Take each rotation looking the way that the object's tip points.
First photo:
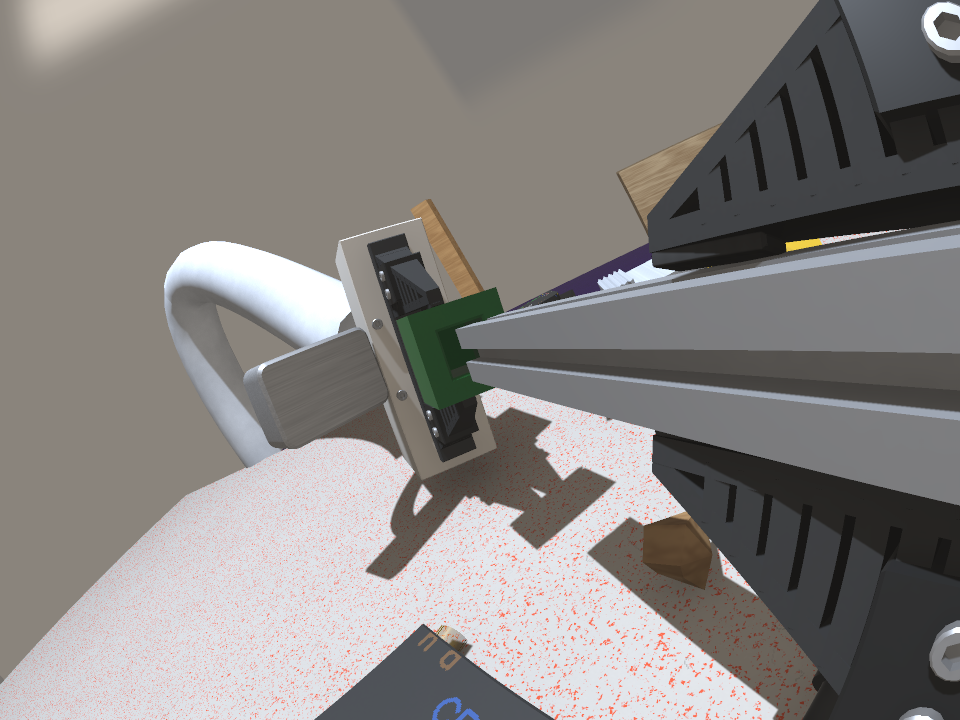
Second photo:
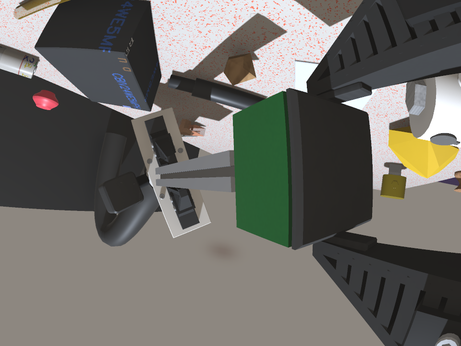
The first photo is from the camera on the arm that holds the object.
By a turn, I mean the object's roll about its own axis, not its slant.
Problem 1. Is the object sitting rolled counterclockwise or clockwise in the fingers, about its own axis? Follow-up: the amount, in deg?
counterclockwise, 17.8 deg

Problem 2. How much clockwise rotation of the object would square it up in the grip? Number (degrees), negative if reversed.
+17.8
